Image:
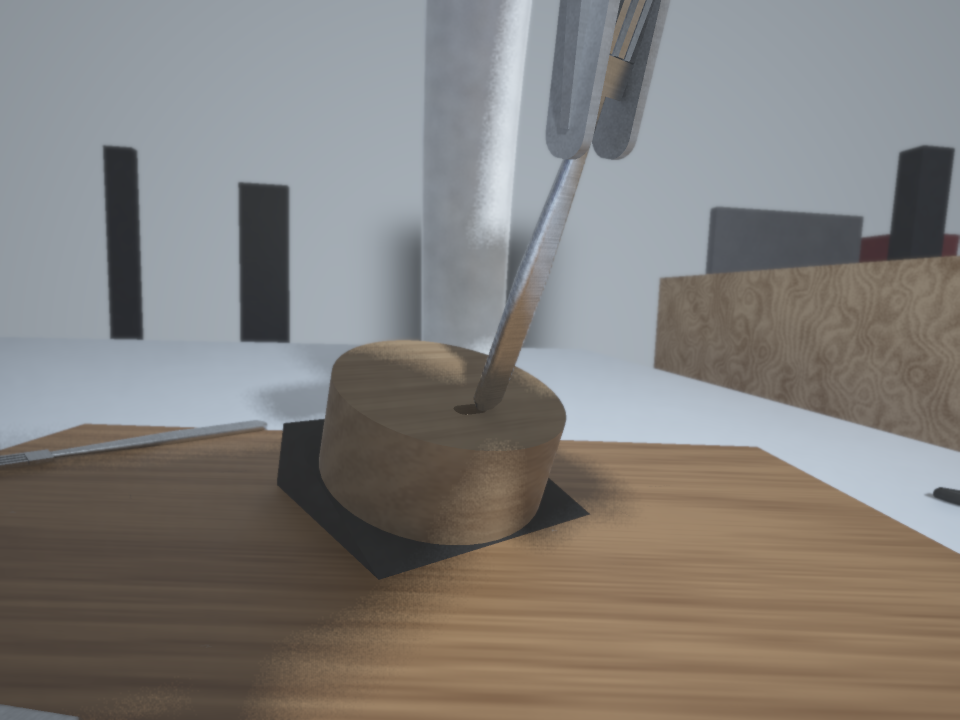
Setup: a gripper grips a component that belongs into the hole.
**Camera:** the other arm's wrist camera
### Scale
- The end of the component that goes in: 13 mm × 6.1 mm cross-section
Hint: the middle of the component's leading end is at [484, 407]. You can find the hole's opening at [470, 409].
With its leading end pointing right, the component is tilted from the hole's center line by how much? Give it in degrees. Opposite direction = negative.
-4
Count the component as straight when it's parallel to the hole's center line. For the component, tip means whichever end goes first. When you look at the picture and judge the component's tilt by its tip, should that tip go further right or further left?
The tip should go further right.
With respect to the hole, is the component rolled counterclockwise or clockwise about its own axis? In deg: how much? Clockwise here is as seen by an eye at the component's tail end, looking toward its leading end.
Counterclockwise, 3 degrees
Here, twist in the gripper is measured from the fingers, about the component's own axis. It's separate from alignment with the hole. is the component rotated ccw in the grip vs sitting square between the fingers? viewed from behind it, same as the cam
no
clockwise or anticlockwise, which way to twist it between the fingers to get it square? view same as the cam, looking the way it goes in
anticlockwise
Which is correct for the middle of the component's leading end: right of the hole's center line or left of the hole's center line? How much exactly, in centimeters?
Right, 0.54 cm
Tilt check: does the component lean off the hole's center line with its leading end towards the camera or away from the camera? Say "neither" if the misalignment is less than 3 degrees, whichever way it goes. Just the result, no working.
Away
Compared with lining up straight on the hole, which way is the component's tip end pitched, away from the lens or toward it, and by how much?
Away from the lens, 7°
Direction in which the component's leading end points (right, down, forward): [-0.28, 0.84, 0.47]
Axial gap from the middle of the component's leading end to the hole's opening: 0.24 cm
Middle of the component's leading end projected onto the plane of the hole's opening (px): [483, 412]
